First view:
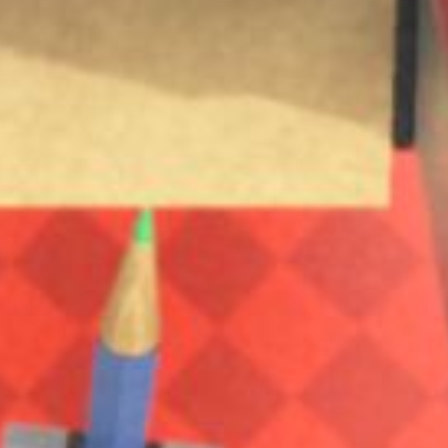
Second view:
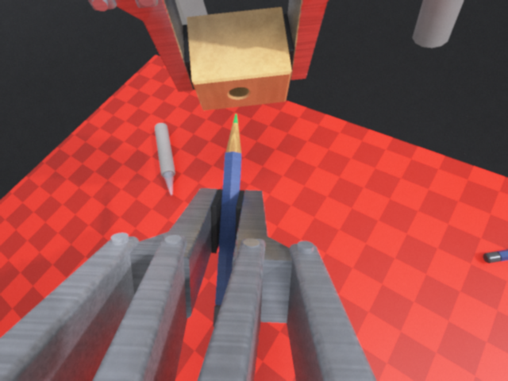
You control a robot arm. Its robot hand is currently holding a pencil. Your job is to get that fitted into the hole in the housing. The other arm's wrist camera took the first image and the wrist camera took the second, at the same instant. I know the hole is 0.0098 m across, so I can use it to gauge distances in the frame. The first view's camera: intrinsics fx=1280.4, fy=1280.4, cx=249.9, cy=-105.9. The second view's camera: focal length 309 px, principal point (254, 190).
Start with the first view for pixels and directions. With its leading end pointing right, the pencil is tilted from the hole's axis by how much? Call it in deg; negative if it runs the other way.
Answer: 9

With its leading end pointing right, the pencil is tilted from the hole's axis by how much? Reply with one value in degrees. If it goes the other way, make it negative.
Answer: 9

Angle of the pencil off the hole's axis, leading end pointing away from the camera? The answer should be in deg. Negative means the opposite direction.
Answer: -1

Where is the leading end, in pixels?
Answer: (147, 204)

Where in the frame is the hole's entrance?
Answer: (165, 135)

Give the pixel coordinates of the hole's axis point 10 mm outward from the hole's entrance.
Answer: (169, 206)

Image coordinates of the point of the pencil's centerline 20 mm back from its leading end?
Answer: (130, 331)

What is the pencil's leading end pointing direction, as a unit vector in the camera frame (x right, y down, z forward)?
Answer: [0.14, -0.89, -0.43]

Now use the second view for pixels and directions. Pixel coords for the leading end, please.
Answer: (236, 114)

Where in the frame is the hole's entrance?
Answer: (239, 93)

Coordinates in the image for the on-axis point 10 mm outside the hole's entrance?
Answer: (241, 112)

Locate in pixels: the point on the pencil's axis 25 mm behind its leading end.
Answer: (232, 164)

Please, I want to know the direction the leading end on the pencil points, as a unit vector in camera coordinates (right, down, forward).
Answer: [0.04, -0.98, 0.20]

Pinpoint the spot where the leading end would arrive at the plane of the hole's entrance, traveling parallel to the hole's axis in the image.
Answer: (233, 94)

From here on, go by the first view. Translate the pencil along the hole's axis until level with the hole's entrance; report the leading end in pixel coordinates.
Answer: (142, 132)

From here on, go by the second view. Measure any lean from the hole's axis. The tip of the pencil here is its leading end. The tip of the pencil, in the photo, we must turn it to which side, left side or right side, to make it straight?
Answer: left
